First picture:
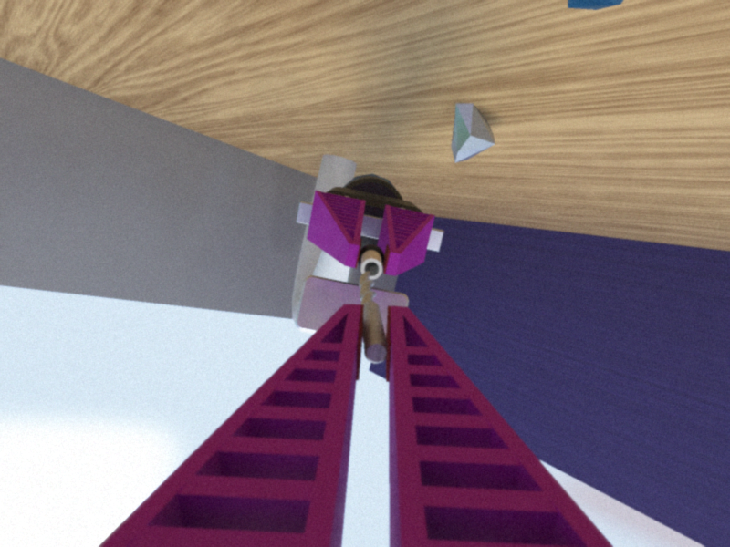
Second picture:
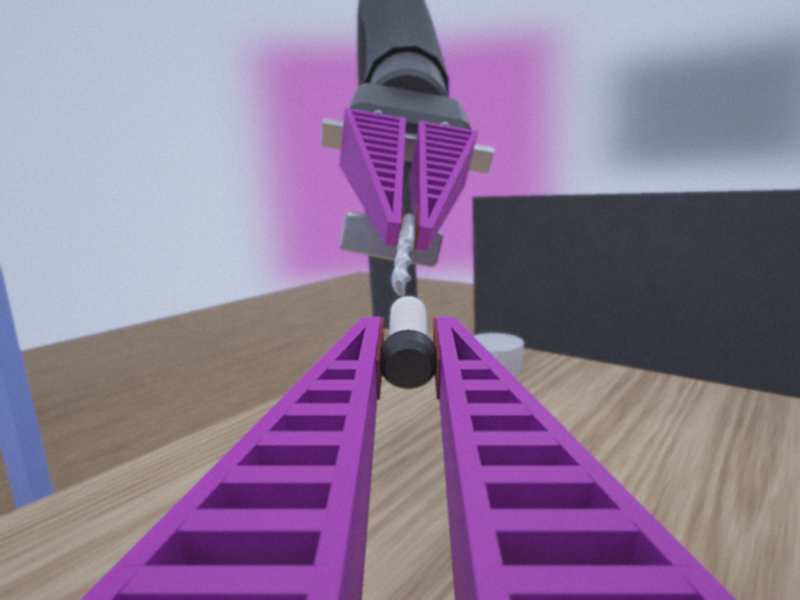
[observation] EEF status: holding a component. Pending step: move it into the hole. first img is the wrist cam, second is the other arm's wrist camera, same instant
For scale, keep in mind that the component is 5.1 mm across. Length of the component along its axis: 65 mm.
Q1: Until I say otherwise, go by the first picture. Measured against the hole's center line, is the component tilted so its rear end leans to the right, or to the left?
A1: Right
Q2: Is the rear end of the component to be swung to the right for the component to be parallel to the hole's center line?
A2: No
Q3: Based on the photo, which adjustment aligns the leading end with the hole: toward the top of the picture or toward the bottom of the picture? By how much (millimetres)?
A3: 0 mm
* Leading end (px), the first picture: (365, 277)
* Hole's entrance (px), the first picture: (371, 269)
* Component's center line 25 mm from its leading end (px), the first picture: (368, 298)
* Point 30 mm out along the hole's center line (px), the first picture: (372, 290)
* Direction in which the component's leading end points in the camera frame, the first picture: [-0.05, -0.23, 0.97]
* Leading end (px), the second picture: (400, 288)
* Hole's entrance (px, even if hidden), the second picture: (408, 312)
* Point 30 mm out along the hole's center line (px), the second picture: (408, 266)
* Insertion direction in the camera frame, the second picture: [0.00, 0.41, -0.91]
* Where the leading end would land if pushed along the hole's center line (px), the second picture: (399, 310)
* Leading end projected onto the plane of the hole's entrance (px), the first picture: (365, 269)
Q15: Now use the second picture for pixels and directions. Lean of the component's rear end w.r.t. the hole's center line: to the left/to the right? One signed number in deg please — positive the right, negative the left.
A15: 2
